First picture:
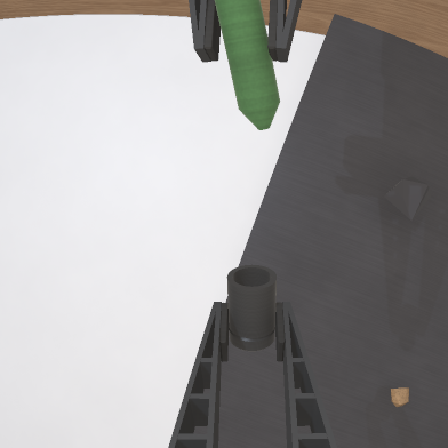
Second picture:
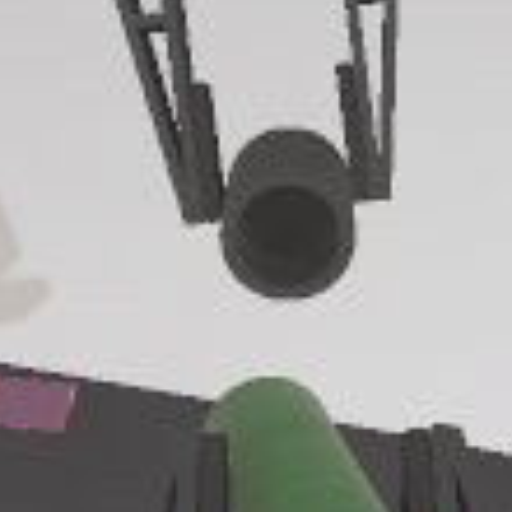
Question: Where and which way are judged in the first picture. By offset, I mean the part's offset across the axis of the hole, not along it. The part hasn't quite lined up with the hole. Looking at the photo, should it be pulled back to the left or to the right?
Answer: It should be pulled back to the left.

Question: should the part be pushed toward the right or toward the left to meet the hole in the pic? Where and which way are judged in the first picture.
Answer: toward the left

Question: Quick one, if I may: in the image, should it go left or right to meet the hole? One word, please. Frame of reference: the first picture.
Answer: left

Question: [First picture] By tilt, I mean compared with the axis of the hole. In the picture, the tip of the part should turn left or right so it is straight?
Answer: left

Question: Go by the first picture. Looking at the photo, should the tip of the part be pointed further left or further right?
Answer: It should be pointed further left.

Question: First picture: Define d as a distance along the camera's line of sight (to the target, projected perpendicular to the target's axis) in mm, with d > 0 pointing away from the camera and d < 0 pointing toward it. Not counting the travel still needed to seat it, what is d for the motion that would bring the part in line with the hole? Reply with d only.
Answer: -3.6
